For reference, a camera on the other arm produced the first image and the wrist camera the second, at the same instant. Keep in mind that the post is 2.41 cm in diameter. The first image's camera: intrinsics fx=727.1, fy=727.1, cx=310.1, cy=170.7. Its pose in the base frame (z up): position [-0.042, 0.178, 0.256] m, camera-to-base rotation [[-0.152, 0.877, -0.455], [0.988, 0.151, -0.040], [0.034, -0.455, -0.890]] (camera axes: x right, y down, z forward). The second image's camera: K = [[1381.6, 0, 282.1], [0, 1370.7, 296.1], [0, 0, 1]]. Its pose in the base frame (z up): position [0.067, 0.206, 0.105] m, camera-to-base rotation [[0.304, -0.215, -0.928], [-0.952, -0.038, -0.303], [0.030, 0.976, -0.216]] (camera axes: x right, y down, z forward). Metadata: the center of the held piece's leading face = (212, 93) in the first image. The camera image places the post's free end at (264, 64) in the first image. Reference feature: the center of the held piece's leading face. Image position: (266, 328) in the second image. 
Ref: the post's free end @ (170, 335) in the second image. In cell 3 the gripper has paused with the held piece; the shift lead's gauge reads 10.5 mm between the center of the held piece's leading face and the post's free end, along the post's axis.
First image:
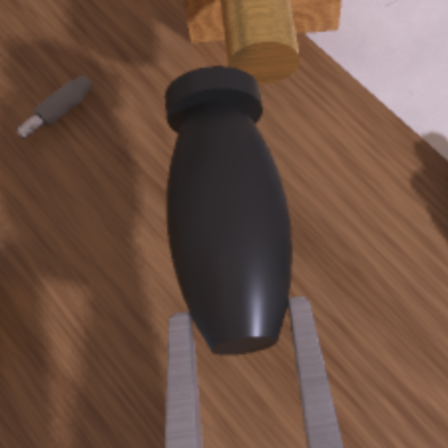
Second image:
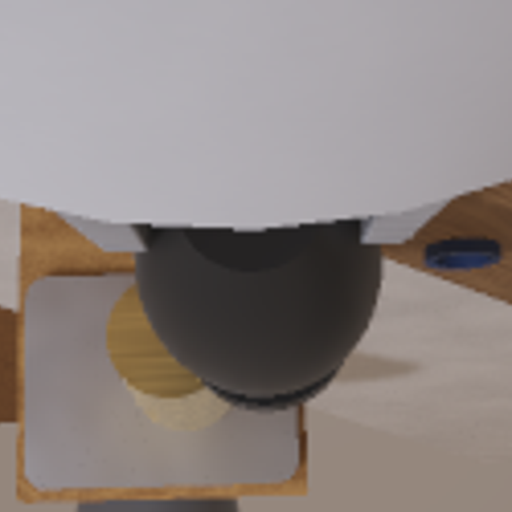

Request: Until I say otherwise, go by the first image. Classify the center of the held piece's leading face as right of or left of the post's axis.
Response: Left

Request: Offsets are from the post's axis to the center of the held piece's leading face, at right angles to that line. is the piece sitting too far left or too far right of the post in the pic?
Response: too far left
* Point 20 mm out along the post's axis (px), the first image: (271, 114)
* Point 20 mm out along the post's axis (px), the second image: (162, 313)
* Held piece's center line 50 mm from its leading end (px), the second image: (258, 262)
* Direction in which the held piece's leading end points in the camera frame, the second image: [0.01, 0.21, 0.98]
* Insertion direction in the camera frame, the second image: [-0.01, 0.22, 0.98]
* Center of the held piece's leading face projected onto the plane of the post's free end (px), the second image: (266, 339)
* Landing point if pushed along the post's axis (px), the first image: (209, 67)
